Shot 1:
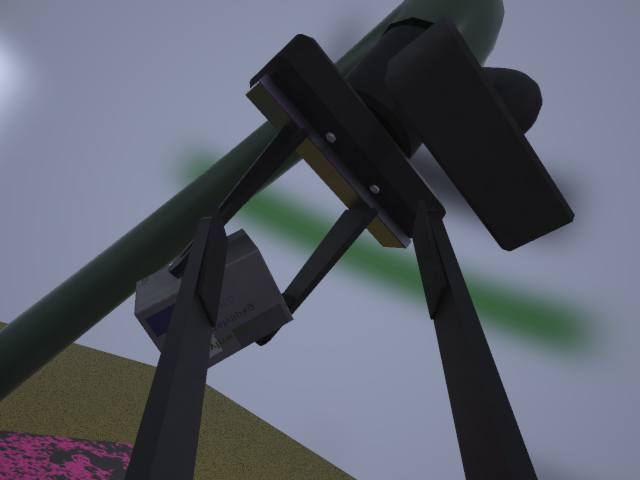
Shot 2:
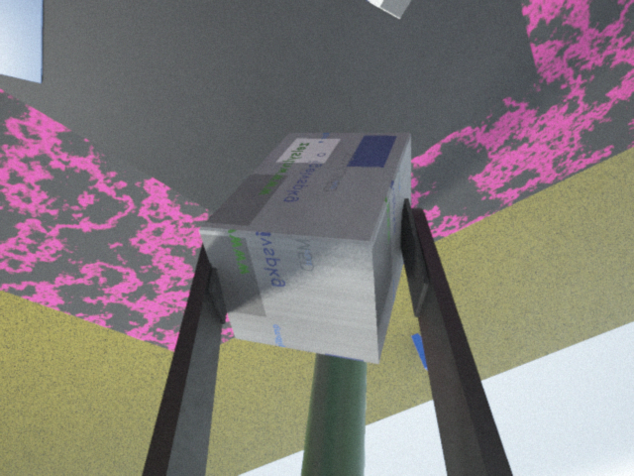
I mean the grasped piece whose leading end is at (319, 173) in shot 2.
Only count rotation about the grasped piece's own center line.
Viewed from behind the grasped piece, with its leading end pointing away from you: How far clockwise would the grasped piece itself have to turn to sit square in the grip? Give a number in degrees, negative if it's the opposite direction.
+19
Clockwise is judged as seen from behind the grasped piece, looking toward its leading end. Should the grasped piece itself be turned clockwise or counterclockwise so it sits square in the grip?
Clockwise
